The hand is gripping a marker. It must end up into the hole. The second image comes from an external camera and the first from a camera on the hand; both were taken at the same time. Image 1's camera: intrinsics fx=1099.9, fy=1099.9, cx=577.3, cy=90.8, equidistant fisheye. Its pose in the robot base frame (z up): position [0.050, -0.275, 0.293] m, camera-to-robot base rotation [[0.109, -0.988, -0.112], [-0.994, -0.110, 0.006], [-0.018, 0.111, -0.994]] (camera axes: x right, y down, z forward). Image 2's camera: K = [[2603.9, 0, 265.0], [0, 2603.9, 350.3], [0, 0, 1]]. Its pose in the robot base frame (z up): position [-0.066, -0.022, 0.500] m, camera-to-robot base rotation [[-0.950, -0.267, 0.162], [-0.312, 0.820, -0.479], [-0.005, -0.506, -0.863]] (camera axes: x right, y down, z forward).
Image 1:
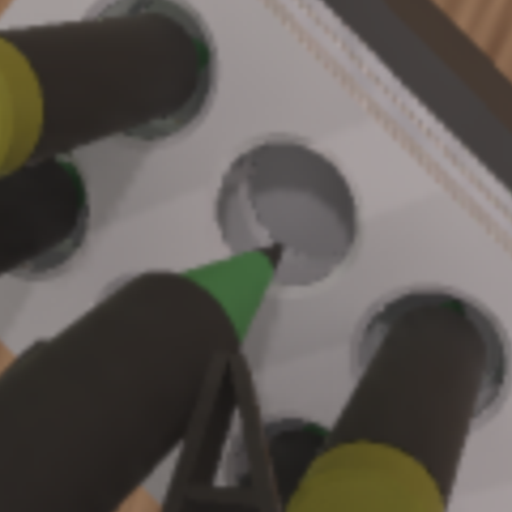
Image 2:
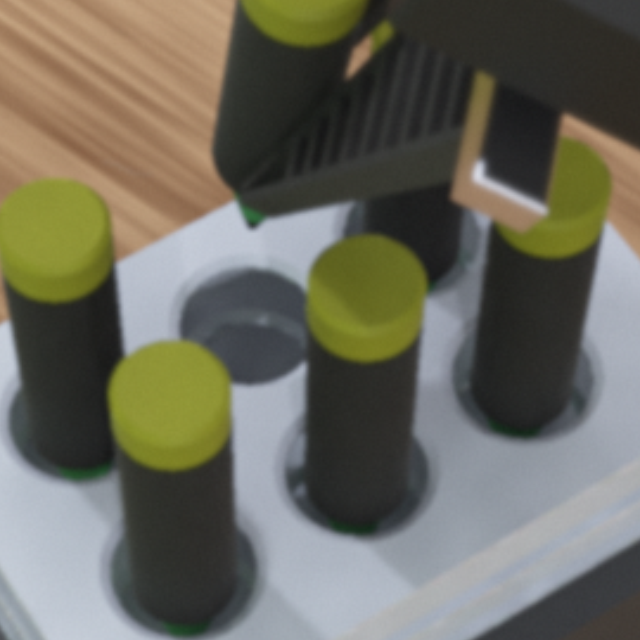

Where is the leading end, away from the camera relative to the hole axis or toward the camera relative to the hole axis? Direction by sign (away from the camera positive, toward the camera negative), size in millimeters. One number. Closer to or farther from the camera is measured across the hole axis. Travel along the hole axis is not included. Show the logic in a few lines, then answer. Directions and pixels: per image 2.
Image 2: leading end at (252, 225), hole at (248, 321)
Image 1: leading end at (278, 249), hole at (282, 217)
Let g be the gap along the axis, d the offset away from image 2's camera, and s the offset to the right in image 2
s ≈ 0.9 mm
In image 2 it looks 15.3 mm out along the axis: 0.52 g + 0.86 d = 15.3
In image 1 it looks 3.2 mm out along the axis: 0.36 g - 0.85 d + 0.39 s = 3.2
Solving: g = 20.6 mm, d = 5.4 mm
Answer: 5.4

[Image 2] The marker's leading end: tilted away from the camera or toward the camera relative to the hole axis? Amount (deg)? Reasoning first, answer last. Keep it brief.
If it were straight, the marker would be seen about 33° from end-on
It's seen about 23° from end-on
Its rear end leans 33 - 23 = 10° toward the camera, so its leading end points away from the camera
Answer: away, 10 degrees

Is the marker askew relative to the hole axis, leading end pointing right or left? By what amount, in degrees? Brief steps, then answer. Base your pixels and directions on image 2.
Leading end at (252, 225)
50 mm back along its center line: (281, 89)
If it were straight, that would be at (248, 33)
The difference has a component of 31.5 px right
At about 7.05 px/mm, that's 31.5 / 7.05 = 4.5 mm
Its rear end leans asin(4.5 / 50) = 5° that way, so its leading end points left
Answer: left, 5 degrees
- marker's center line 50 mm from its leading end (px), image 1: (73, 430)
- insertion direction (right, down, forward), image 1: [0.02, -0.11, 0.99]
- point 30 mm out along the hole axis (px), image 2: (246, 221)
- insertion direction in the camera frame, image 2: [0.01, 0.51, 0.86]
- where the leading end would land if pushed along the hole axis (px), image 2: (253, 294)
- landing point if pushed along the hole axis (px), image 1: (316, 215)
